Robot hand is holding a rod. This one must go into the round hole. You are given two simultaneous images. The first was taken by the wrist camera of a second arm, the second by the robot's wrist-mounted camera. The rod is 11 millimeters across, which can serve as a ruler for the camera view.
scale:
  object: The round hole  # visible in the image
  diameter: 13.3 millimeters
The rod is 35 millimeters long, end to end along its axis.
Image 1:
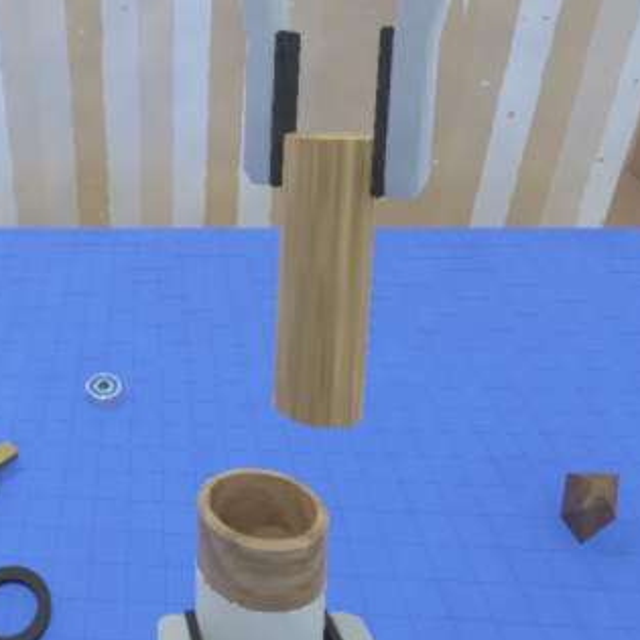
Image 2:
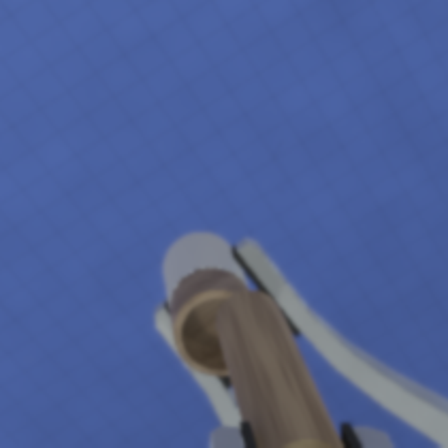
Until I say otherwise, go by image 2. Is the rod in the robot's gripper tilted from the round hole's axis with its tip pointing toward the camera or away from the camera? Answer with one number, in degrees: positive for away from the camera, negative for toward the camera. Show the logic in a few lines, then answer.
If it were straight, the rod would be seen about 32° from end-on
It's seen about 30° from end-on
Its tail end leans 32 - 30 = 2° toward the camera, so its tip points away from the camera
Answer: +2

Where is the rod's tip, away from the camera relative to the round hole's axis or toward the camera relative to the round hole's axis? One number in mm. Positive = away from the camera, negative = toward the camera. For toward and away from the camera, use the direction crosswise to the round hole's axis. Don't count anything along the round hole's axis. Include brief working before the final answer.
Image 2: tip at (249, 323), round hole at (218, 334)
Image 1: tip at (316, 407), round hole at (261, 503)
Let g be the gap along the axis, d the offset away from image 2's camera, and s the offset to the right in image 2
s ≈ 5.7 mm
In image 2 it looks -0.6 mm out along the axis: 0.53 g + 0.85 d - 0.03 s = -0.6
In image 1 it looks 12.3 mm out along the axis: 0.82 g - 0.56 d - 0.07 s = 12.3
Solving: g = 10.6 mm, d = -7.1 mm
Answer: -7.1

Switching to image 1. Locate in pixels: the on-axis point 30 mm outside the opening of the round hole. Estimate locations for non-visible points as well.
(268, 275)

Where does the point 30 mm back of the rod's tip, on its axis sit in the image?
(328, 178)

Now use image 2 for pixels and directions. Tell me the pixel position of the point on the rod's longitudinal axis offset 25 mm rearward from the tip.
(287, 426)

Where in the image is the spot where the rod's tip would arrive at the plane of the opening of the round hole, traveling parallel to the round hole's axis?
(238, 289)

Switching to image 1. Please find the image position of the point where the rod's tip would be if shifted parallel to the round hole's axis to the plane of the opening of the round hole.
(313, 481)
